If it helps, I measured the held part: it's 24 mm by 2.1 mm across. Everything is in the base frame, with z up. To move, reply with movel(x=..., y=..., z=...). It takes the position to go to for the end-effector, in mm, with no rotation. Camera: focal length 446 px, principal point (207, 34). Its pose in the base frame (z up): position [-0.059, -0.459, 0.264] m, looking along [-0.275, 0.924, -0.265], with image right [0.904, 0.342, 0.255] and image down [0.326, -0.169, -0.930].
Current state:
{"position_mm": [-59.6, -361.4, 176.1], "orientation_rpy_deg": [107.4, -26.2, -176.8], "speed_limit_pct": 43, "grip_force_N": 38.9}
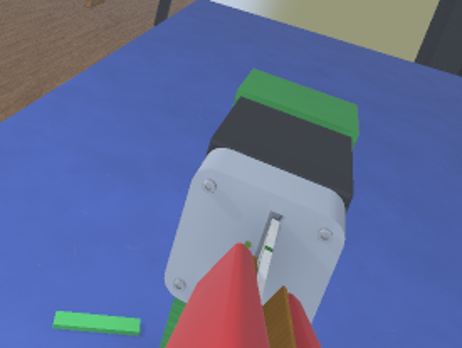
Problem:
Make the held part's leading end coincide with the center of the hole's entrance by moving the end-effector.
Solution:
movel(x=-59.8, y=-361.2, z=176.2)
